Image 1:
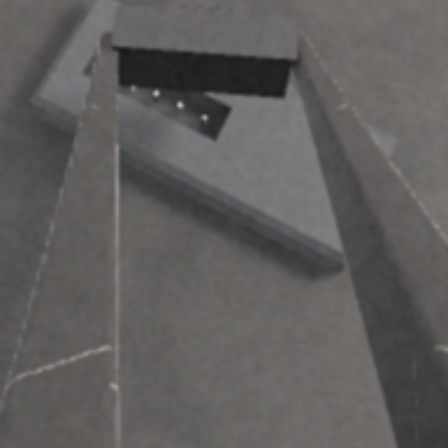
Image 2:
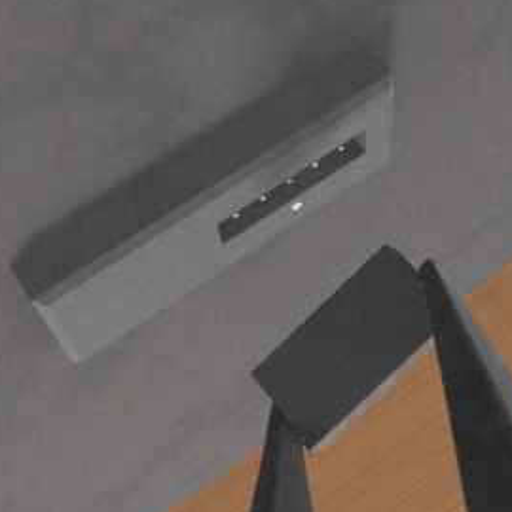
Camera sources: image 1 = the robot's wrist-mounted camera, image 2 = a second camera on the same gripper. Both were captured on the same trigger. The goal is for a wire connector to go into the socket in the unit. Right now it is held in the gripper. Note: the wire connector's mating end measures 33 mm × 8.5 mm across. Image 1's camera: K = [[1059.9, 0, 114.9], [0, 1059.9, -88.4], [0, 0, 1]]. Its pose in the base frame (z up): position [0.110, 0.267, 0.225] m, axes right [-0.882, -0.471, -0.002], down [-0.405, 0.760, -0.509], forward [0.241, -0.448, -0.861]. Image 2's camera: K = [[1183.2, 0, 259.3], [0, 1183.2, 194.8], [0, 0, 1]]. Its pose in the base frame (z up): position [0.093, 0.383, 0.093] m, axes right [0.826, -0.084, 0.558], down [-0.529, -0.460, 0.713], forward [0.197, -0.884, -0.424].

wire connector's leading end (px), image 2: (323, 310)
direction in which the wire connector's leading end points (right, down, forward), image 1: [0.04, 0.59, 0.80]
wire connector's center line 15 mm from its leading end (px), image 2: (379, 374)
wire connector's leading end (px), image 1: (202, 74)
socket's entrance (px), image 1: (156, 90)
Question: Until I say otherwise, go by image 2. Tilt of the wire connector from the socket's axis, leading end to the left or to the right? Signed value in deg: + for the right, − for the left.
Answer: -4
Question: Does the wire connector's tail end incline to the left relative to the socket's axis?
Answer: no
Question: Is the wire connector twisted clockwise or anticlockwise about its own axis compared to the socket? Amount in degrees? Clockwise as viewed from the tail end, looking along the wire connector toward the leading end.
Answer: anticlockwise, 22 degrees
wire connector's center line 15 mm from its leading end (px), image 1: (204, 36)
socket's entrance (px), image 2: (293, 187)
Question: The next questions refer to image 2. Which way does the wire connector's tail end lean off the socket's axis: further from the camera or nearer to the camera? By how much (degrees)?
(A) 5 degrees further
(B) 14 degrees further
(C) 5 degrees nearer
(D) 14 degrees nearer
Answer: A
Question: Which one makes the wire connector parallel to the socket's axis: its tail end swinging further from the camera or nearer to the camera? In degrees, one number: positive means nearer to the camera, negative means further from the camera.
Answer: 5
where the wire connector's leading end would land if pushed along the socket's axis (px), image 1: (195, 114)
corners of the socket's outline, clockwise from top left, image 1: (100, 42), (232, 107), (215, 141), (81, 74)
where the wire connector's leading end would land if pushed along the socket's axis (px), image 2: (248, 213)
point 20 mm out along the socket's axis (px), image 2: (357, 266)
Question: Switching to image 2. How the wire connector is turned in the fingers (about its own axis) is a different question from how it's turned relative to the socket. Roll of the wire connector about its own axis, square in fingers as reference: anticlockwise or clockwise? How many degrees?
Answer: clockwise, 6 degrees
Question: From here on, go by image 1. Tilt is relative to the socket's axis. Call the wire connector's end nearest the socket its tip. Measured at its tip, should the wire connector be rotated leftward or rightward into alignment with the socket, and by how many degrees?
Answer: Leftward, 3°
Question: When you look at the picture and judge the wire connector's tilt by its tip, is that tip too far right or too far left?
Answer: The tip is too far right.
